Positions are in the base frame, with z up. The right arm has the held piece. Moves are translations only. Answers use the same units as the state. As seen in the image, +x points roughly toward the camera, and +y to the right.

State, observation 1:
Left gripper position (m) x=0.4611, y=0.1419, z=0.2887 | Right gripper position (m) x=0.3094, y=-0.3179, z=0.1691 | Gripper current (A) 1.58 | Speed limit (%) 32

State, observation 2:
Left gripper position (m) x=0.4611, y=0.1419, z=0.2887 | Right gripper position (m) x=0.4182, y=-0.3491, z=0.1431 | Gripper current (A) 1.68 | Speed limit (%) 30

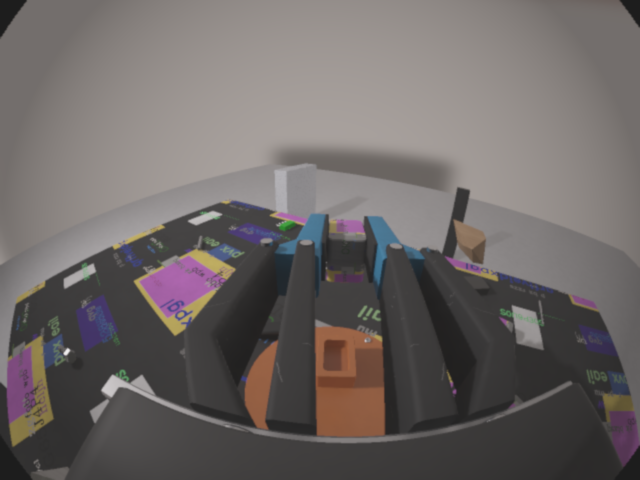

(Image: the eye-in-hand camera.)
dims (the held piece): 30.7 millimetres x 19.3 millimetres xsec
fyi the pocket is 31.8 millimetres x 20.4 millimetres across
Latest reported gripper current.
1.68 A

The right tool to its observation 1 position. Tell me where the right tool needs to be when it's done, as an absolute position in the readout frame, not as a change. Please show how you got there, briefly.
Now at x=0.4182, y=-0.3491, z=0.1431
Move by x=-0.1088, y=0.0312, z=0.0260
x: 0.4182 - 0.1088 = 0.3094
y: -0.3491 + 0.0312 = -0.3179
z: 0.1431 + 0.0260 = 0.1691
Answer: x=0.3094, y=-0.3179, z=0.1691

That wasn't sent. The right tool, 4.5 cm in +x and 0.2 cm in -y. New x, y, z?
x=0.4632, y=-0.3511, z=0.1431
